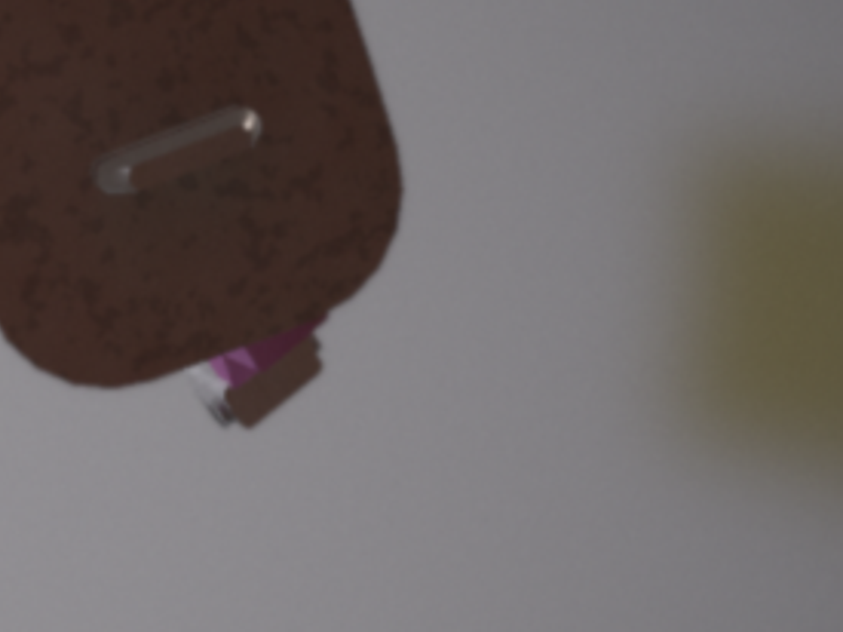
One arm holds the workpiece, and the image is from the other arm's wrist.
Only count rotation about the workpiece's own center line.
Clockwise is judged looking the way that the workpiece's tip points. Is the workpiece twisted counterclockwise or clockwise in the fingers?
counterclockwise
